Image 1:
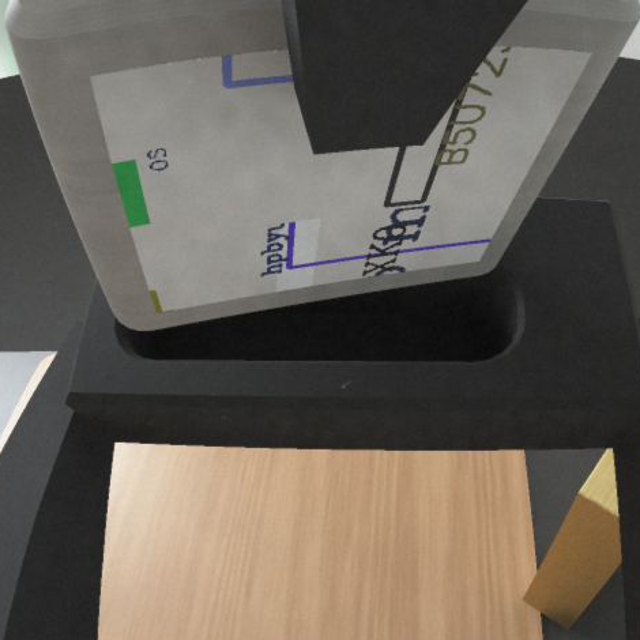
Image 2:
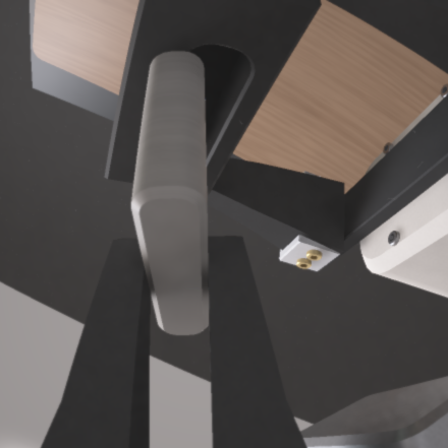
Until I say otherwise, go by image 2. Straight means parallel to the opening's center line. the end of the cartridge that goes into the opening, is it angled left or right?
left

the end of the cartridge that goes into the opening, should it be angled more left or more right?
right

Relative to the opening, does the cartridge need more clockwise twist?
Yes.

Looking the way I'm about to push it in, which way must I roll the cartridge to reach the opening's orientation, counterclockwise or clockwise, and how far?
Clockwise, 17°.

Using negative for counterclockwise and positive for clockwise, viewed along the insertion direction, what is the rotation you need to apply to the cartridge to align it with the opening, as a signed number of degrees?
+17°

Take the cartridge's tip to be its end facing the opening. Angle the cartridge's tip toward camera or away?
toward

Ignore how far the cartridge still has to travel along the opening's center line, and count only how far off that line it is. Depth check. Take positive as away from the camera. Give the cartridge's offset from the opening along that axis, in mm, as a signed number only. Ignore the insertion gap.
-1.0

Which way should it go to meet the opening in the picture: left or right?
Right
